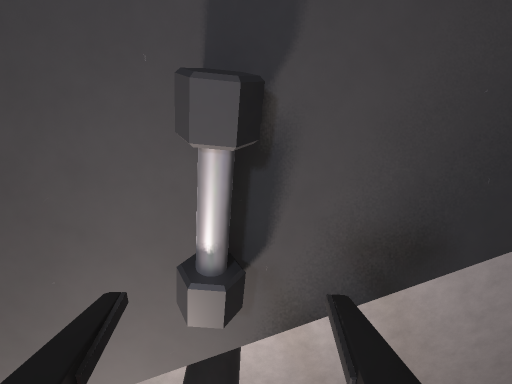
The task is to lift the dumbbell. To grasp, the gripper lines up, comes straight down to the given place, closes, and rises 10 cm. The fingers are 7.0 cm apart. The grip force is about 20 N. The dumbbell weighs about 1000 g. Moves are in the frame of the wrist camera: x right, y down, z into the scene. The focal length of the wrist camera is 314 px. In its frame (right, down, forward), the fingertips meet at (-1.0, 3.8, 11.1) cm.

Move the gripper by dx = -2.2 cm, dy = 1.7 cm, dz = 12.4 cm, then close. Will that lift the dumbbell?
No
